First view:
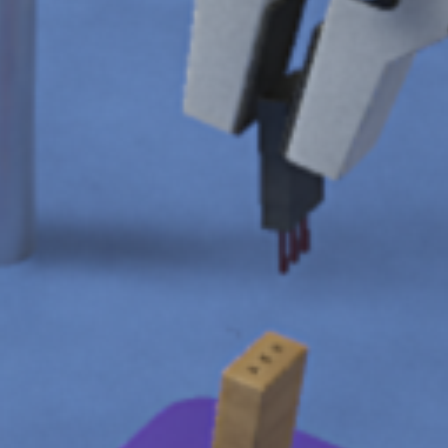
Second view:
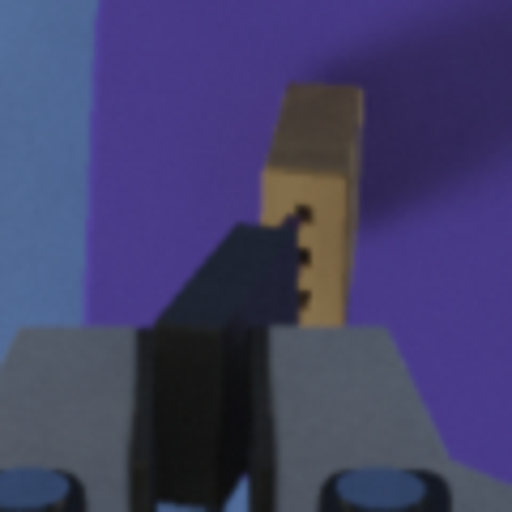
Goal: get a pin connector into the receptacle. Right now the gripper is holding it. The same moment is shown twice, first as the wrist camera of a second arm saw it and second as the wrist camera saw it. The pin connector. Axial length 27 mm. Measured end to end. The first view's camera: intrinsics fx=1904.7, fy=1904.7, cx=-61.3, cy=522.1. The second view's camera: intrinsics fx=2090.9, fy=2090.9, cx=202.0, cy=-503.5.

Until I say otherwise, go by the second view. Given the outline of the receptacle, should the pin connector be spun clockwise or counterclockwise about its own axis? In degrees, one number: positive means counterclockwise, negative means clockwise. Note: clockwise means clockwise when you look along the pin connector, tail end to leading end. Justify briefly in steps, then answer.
Across its leading end, its midline runs from (287, 267) to (300, 268)
Matched to the receptacle, that would run from (287, 267) to (300, 269)
So it's rolled about 2° counterclockwise
Final answer: -2
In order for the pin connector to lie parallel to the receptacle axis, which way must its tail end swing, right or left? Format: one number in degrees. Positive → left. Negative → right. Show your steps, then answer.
Leading end at (293, 268)
20 mm back along its center line: (219, 372)
If it were straight, that would be at (272, 378)
The difference has a component of 53.4 px left
At about 15.27 px/mm, that's 53.4 / 15.27 = 3.5 mm
Its tail end leans asin(3.5 / 20) = 10° that way, so its leading end points right
Final answer: -10
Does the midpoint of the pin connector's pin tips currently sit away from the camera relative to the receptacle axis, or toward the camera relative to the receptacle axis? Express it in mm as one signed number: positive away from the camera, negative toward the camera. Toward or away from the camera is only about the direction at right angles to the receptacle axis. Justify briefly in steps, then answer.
The second view: leading end at (293, 268), receptacle at (303, 257)
The first view: leading end at (294, 262), receptacle at (266, 358)
Let g be the gap along the axis, d the offset away from the second view's camera, and s the offset to the right in the second view
s ≈ -0.6 mm
In the second view it looks 0.9 mm out along the axis: 0.34 g + 0.94 d = 0.9
In the first view it looks 14.4 mm out along the axis: 0.83 g - 0.48 d - 0.3 s = 14.4
Solving: g = 14.6 mm, d = -4.3 mm
Final answer: -4.3
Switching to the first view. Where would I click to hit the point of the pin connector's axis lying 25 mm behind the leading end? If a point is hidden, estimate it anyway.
(290, 100)
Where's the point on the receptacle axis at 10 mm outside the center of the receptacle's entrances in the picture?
(275, 302)
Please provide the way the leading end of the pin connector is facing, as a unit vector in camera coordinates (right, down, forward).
[0.13, 0.82, 0.56]
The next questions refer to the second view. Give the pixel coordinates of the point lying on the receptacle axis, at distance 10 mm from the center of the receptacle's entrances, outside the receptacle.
(294, 303)
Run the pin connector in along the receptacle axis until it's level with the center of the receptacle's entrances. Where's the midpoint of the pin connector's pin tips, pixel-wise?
(306, 203)
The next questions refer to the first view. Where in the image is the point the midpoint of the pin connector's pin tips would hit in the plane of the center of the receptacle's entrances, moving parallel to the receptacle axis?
(281, 345)
